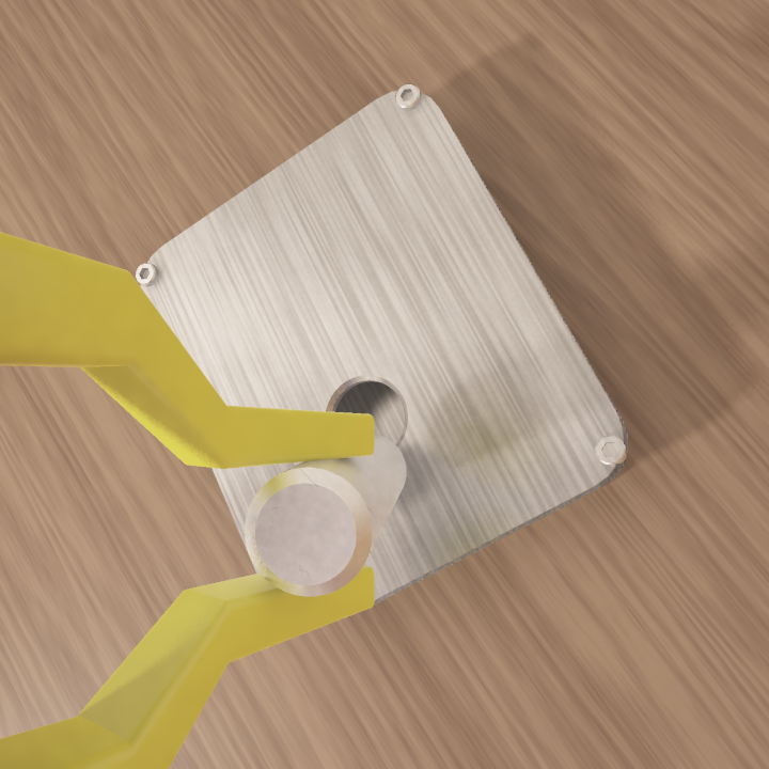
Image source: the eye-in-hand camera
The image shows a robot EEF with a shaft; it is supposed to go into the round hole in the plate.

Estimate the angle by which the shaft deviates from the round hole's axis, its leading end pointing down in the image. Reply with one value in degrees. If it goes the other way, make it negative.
-5
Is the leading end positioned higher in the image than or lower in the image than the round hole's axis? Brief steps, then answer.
Leading end at (369, 470), round hole at (365, 419)
Gap along the axis ≈ 12.5 mm
Pushed straight in, it lands at (386, 472)
Its miss has a component of 48.9 px down in the image
Scale that way ≈ 3.93 px/mm
Offset = 48.9 / 3.93 = 12.4 mm
So: lower
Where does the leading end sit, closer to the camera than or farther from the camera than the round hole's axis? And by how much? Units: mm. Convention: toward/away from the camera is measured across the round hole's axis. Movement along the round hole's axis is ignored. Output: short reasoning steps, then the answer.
Leading end at (369, 470), round hole at (365, 419)
Gap along the axis ≈ 12.5 mm
Pushed straight in, it lands at (386, 472)
Its miss has a component of 29.2 px closer to the camera
Scale that way ≈ 3.67 px/mm
Offset = 29.2 / 3.67 = 8.0 mm
So: closer, 8.0 mm
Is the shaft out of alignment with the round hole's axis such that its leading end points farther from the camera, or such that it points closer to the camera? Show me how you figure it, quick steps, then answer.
Leading end at (369, 470)
50 mm back along its center line: (340, 499)
If it were straight, that would be at (273, 463)
The difference has a component of 67.5 px closer to the camera
At about 5.03 px/mm, that's 67.5 / 5.03 = 13.4 mm
Its tail end leans asin(13.4 / 50) = 16° that way, so its leading end points farther from the camera
So: farther
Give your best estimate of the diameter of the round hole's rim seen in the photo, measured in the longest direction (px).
79 px
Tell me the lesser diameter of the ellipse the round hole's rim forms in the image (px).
73 px
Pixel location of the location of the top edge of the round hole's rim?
(372, 380)
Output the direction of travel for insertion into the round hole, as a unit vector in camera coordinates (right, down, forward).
[0.33, 0.12, 0.93]
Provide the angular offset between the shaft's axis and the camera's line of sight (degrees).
8°
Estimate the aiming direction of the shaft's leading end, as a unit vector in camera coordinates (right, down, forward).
[0.09, 0.00, 1.00]
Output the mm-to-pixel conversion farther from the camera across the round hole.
3.6
